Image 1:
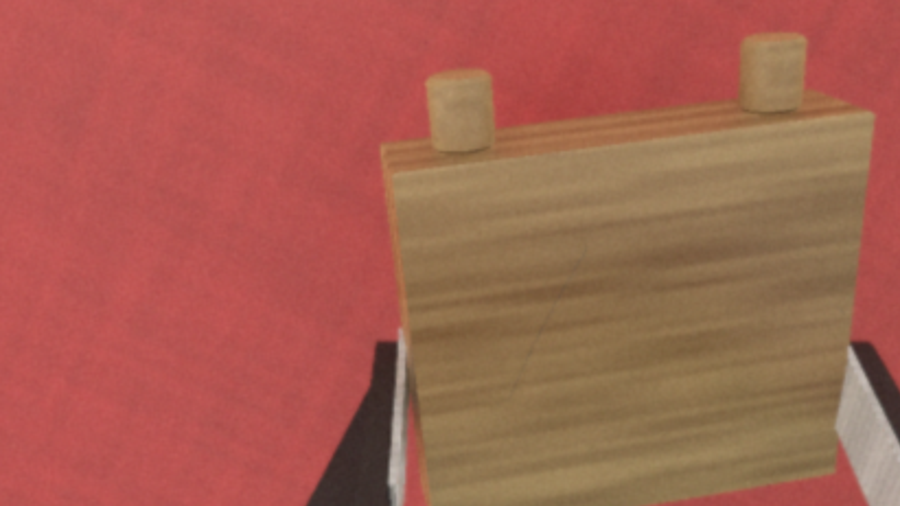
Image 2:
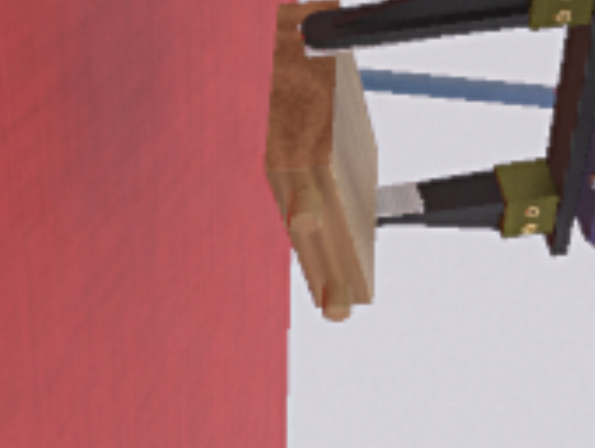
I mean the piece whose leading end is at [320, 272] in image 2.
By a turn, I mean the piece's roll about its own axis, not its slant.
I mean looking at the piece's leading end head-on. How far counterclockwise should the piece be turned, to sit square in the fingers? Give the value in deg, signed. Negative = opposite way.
-9
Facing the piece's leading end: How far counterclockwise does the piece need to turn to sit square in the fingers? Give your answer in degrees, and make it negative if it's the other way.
-9
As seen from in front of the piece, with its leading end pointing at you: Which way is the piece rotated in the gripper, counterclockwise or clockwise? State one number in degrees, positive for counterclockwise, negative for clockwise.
9
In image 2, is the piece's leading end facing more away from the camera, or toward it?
toward
